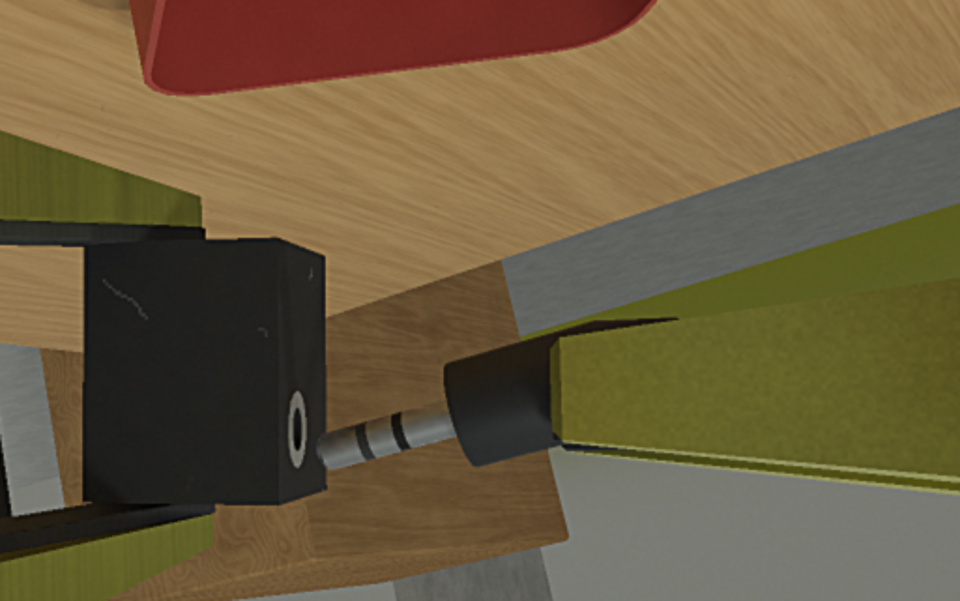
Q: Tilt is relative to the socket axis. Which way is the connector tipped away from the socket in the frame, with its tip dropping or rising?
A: dropping
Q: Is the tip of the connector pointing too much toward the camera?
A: No
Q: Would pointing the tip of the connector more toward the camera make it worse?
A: No
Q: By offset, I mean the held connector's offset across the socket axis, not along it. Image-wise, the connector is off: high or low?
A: Low
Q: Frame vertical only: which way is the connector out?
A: Toward the bottom
